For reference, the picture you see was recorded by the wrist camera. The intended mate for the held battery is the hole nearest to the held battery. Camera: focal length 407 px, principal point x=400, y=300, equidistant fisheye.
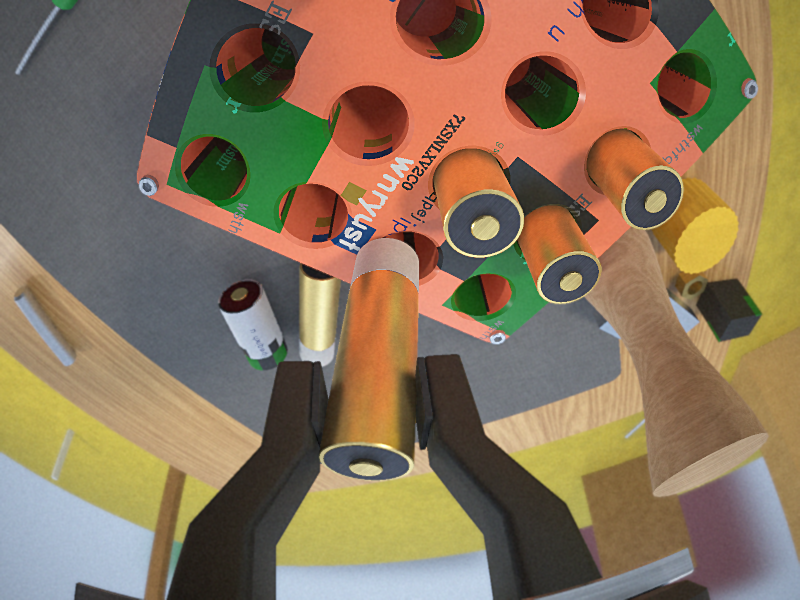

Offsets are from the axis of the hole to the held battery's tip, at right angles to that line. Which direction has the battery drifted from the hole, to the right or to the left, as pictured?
It has drifted to the left.
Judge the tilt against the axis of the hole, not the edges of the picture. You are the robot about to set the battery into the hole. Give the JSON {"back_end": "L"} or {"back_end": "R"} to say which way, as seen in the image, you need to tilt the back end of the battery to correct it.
{"back_end": "R"}
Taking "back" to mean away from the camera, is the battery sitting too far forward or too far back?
too far forward
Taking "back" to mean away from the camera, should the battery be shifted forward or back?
back
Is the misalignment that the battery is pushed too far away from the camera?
No
